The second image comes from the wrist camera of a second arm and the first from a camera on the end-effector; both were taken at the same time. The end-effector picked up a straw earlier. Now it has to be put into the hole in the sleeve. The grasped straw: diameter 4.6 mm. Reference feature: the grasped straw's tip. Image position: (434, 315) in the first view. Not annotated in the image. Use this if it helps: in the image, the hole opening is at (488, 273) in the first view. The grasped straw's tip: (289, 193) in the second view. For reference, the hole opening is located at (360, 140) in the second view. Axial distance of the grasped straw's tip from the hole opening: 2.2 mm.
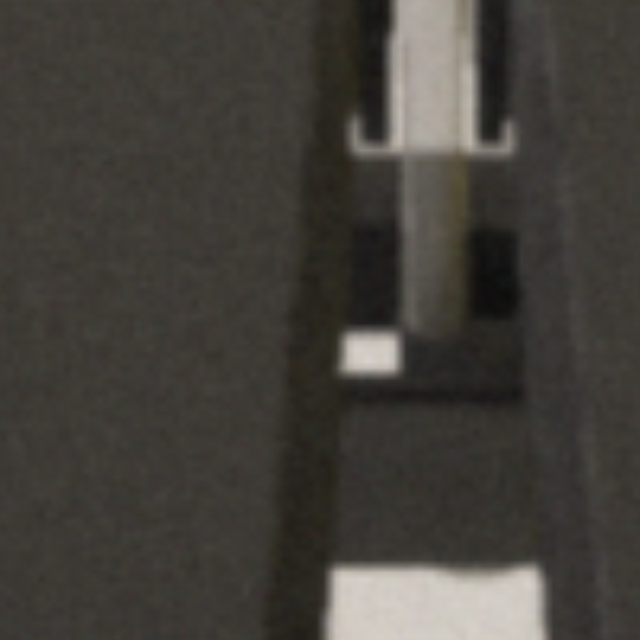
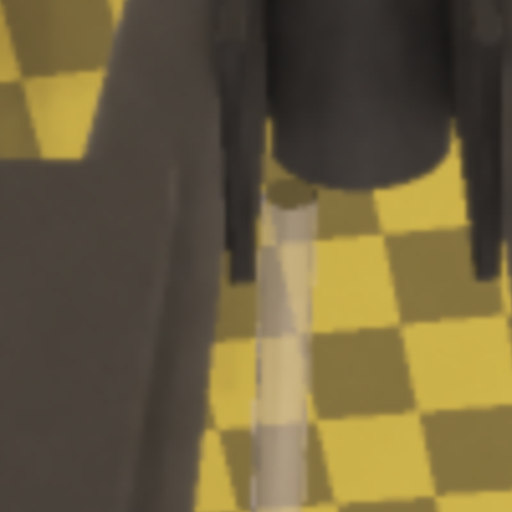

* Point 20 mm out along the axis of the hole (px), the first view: (498, 130)
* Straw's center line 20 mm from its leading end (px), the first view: (433, 184)
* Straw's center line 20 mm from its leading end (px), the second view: (281, 392)
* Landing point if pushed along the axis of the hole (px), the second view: (289, 170)
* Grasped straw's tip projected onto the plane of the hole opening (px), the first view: (433, 330)

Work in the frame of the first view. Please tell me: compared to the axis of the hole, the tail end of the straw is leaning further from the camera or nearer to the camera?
Nearer

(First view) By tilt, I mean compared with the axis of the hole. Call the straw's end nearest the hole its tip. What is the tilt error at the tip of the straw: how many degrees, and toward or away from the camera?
3° away from the camera

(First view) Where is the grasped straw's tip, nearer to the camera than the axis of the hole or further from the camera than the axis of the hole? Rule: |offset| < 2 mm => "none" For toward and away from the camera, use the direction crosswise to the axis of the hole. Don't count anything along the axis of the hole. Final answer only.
Nearer

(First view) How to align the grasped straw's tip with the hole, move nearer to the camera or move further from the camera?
Further
